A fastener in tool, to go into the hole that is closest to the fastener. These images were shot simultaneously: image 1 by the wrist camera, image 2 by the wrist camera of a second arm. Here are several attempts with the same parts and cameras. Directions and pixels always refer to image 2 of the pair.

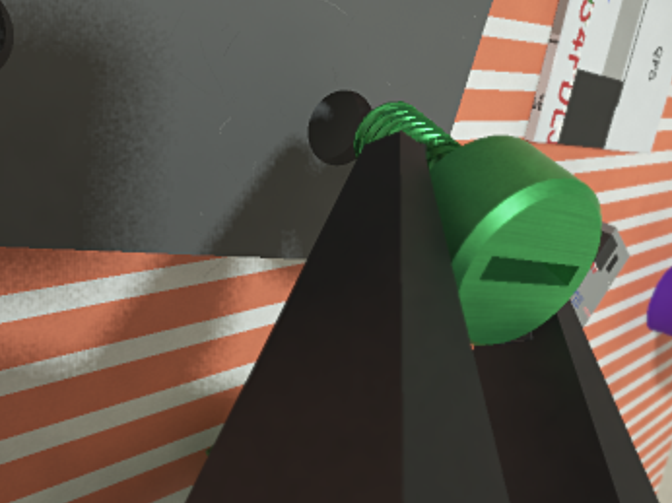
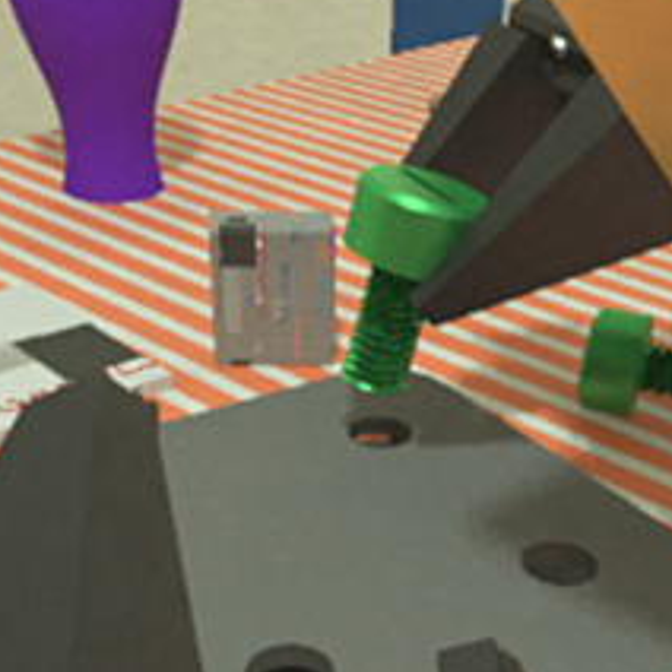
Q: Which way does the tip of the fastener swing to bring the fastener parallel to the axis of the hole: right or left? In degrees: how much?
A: 13 deg right

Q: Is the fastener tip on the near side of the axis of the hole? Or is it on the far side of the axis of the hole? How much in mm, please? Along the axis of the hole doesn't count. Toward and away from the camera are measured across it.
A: 0 mm

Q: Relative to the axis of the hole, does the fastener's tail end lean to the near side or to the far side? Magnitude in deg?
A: 4 deg to the far side
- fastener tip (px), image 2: [372, 381]
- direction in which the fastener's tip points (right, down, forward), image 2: [-0.26, 0.81, 0.52]

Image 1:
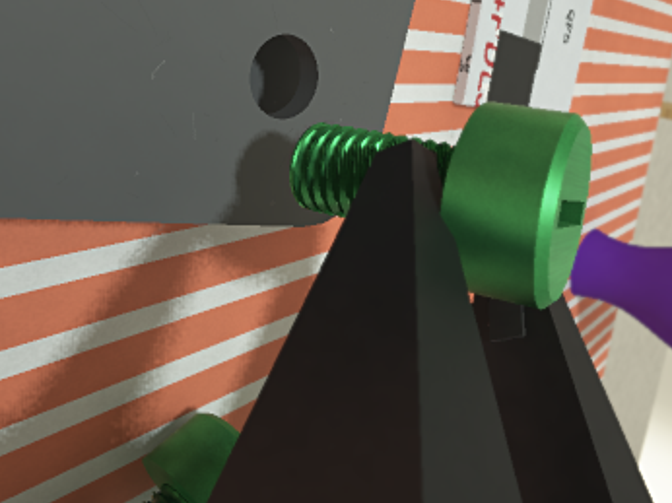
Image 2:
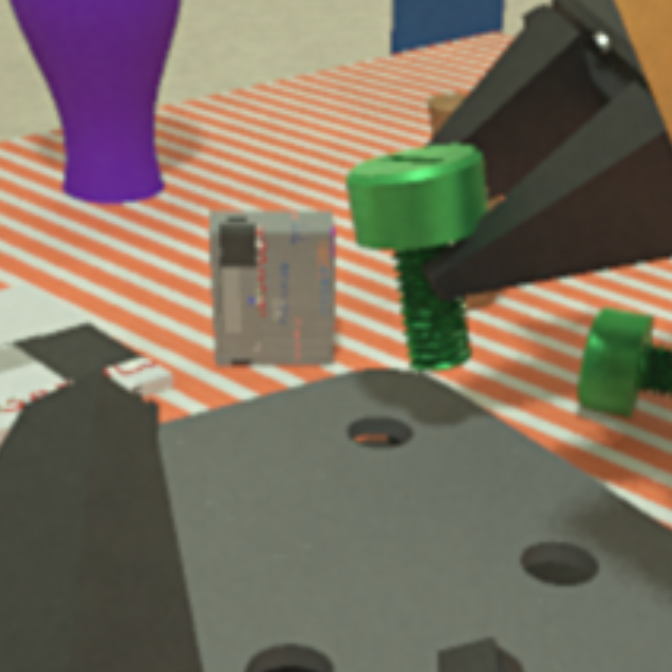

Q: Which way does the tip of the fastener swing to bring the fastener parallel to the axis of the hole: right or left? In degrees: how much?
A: 12 deg left

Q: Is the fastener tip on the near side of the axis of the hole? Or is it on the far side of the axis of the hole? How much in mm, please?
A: 6 mm to the far side

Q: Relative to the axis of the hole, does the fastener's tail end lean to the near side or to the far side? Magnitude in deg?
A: 7 deg to the far side
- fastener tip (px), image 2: [440, 361]
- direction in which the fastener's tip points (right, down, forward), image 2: [0.16, 0.86, 0.48]

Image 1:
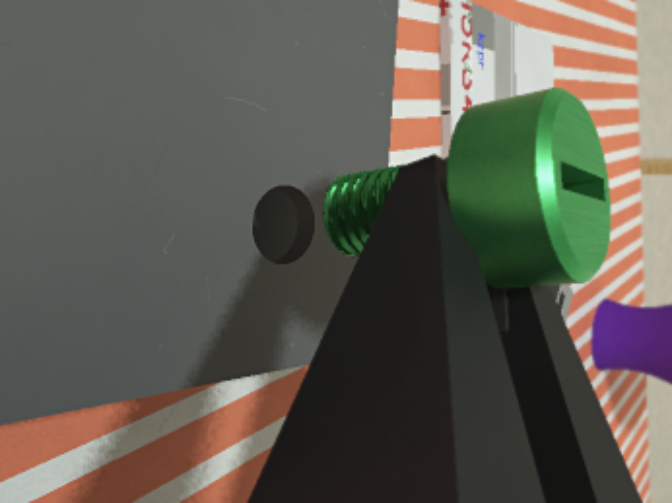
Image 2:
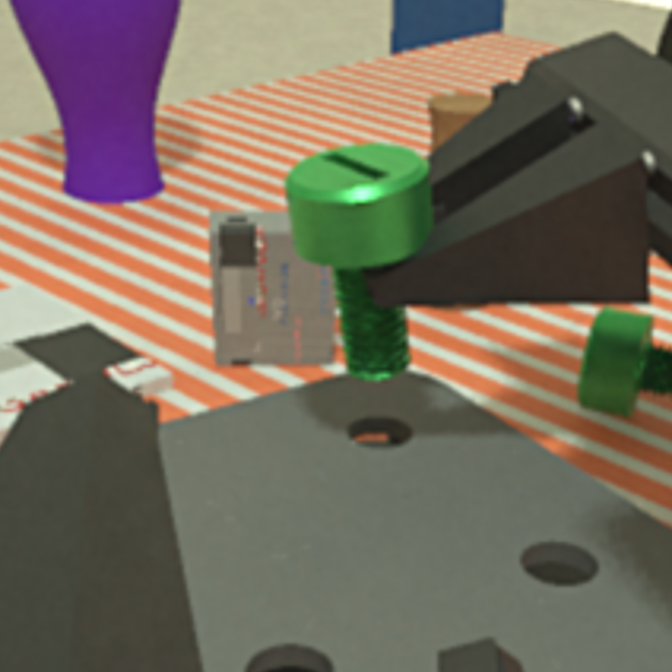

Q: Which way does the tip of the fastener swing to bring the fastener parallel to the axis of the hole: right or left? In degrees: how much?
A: 8 deg left

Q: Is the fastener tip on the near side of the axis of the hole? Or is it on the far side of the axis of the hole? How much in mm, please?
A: 2 mm to the near side

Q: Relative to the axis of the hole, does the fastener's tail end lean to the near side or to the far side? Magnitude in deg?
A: 2 deg to the near side
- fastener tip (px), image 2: [378, 365]
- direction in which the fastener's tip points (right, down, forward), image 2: [0.11, 0.78, 0.62]

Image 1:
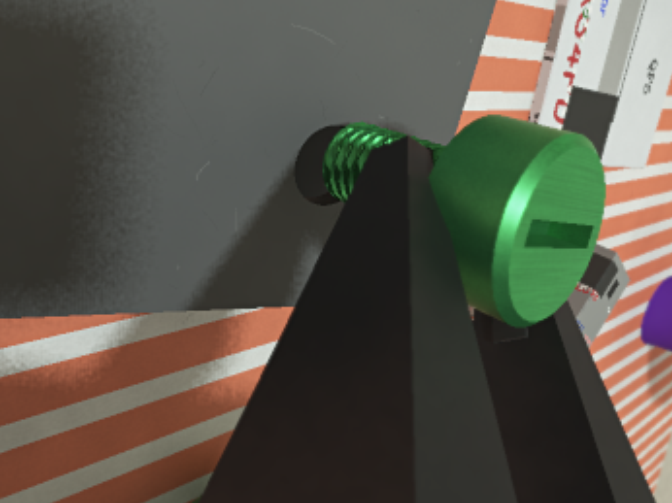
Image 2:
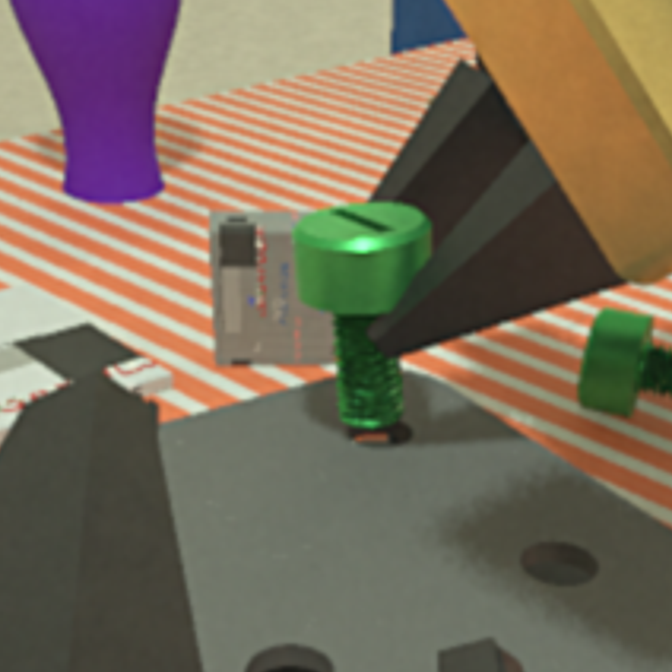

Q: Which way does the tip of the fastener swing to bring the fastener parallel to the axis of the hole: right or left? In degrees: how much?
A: 5 deg left

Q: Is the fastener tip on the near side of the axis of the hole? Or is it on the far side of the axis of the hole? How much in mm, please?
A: 1 mm to the near side

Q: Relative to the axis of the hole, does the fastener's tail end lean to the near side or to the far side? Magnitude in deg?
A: 2 deg to the far side
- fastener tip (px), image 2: [371, 414]
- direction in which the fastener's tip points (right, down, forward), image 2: [0.05, 0.83, 0.55]

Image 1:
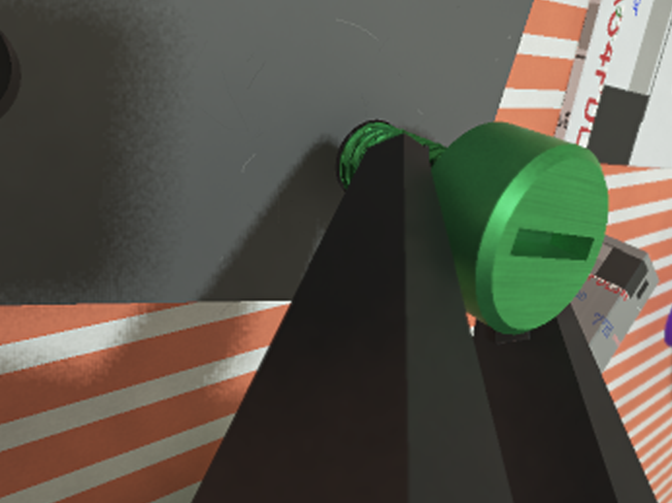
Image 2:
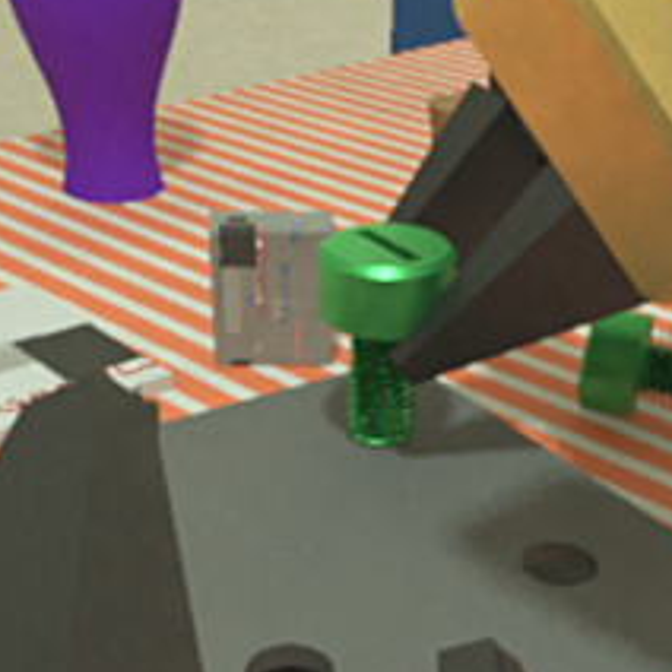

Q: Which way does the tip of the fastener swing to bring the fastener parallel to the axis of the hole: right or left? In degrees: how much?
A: 0 deg

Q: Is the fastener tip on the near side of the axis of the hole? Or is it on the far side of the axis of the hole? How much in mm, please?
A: 0 mm

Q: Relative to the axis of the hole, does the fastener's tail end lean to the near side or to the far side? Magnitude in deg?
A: 0 deg
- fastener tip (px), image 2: [380, 431]
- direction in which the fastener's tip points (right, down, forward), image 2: [-0.03, 0.81, 0.59]

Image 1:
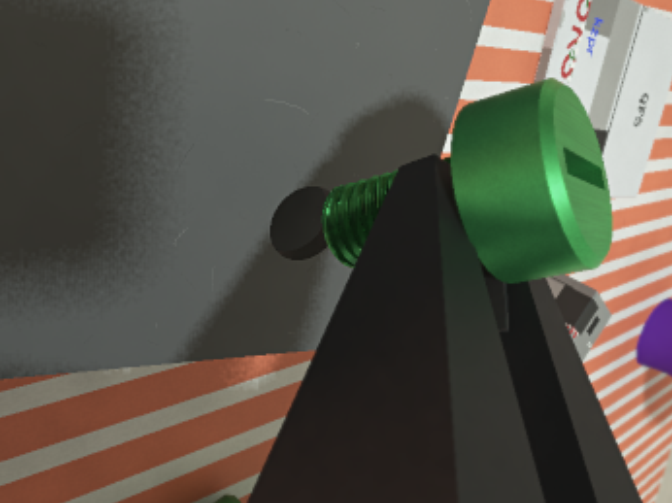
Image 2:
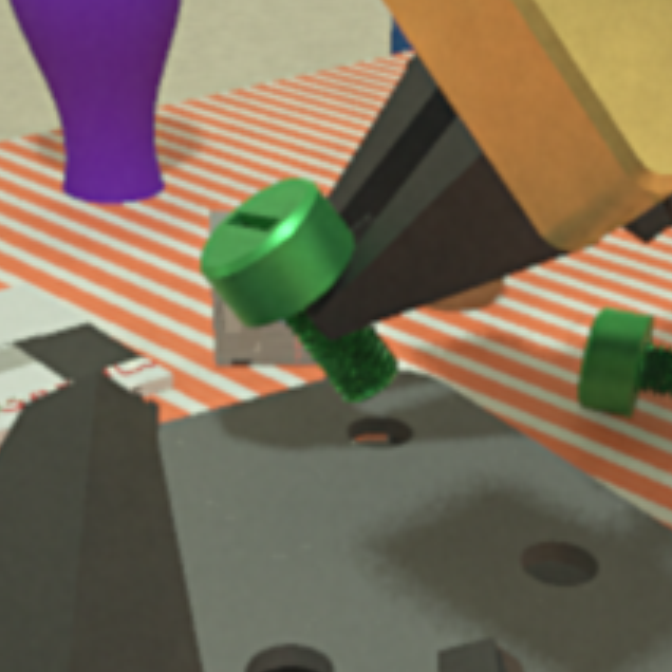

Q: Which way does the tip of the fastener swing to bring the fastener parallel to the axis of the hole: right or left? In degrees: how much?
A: 34 deg left

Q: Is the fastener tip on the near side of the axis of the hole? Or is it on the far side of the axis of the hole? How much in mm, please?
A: 5 mm to the near side

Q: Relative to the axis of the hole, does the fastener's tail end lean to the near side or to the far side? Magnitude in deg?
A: 8 deg to the near side
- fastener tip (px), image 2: [371, 380]
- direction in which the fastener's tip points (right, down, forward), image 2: [0.54, 0.61, 0.58]
